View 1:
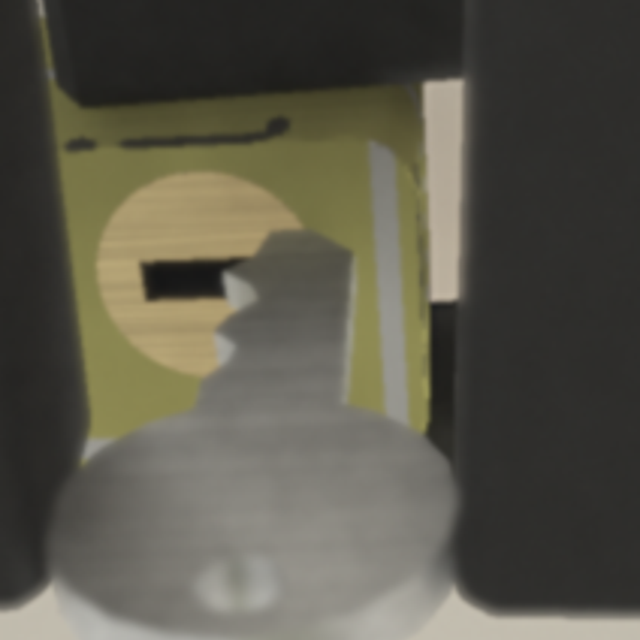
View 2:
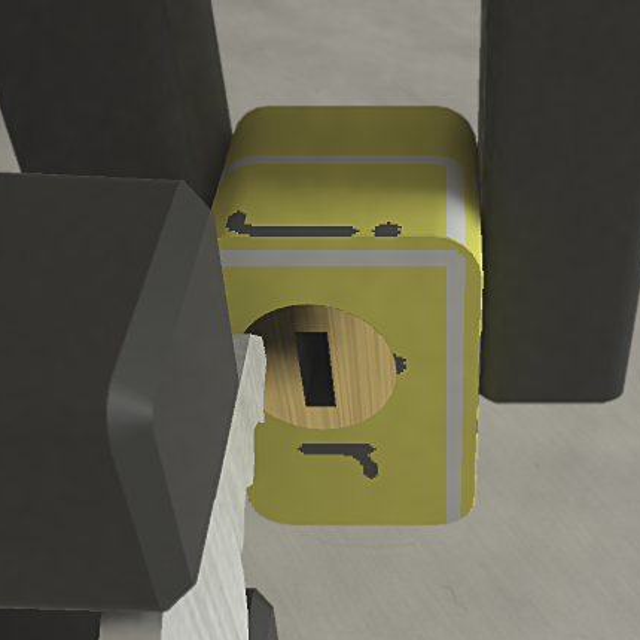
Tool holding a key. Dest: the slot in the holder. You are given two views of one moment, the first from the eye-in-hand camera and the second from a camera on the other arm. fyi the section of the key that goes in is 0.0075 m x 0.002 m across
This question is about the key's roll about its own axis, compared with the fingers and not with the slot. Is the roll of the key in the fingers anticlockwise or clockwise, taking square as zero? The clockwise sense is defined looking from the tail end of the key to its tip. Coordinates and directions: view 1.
Anticlockwise
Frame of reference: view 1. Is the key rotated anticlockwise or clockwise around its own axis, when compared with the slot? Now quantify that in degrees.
1 deg anticlockwise
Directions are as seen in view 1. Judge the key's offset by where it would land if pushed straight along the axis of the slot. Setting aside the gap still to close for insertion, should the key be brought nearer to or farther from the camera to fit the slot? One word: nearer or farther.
farther
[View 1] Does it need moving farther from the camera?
Yes.
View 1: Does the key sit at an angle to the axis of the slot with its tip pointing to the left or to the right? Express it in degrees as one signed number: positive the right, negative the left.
0
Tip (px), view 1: [291, 245]
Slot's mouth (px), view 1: [208, 278]
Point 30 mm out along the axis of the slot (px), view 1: [152, 576]
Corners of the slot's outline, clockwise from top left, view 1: [138, 260], [274, 255], [278, 296], [145, 301]
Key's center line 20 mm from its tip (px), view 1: [267, 437]
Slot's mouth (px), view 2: [316, 370]
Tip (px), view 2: [251, 348]
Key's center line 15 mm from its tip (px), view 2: [221, 493]
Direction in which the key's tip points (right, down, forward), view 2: [0.00, -0.77, 0.64]
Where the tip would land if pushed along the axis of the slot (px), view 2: [258, 315]
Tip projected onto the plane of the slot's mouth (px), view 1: [296, 212]
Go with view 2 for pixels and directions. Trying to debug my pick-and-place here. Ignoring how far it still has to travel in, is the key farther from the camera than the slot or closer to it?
Closer
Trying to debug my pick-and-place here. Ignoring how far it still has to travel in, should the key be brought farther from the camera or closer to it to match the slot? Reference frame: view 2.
Farther
